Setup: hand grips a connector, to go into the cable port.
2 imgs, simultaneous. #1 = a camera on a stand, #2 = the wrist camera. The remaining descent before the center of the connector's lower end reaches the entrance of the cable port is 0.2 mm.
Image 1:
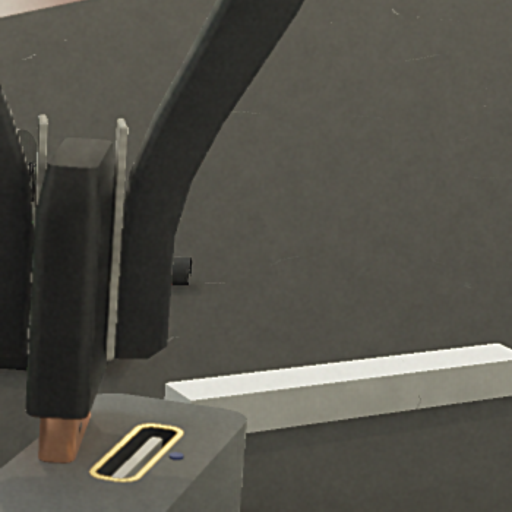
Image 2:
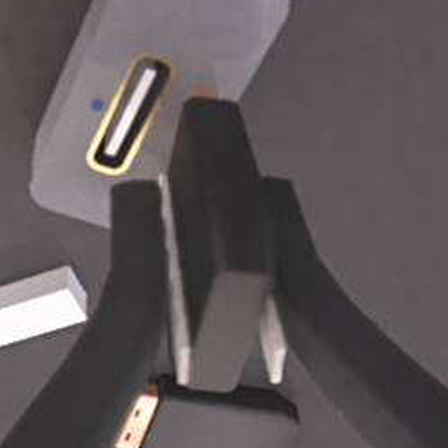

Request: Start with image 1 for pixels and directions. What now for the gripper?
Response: Twist the connector 14° clockwise, as seen from its rear end. Move the connector 10 mm to the right and 5 mm toward the viewer. Then slide it straight in.
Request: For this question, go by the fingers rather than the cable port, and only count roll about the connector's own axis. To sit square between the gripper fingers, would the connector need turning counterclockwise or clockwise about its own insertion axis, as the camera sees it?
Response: Counterclockwise
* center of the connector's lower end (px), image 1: (65,437)
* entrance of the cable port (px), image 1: (138,451)
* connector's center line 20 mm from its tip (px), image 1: (72,302)
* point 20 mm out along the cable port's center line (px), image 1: (146,316)
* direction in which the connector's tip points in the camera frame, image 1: [-0.10, 0.98, 0.19]
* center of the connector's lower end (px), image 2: (190,143)
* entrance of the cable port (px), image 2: (129,116)
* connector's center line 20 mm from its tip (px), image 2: (204,220)
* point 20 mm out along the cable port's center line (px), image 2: (135,190)
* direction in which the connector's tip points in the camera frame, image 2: [0.02, -0.56, 0.83]
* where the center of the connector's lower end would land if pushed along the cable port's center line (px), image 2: (190,142)
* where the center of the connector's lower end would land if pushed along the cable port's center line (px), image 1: (65,438)
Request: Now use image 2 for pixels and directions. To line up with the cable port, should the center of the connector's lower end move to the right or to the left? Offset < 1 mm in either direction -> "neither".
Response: left
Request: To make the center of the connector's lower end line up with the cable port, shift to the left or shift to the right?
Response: left
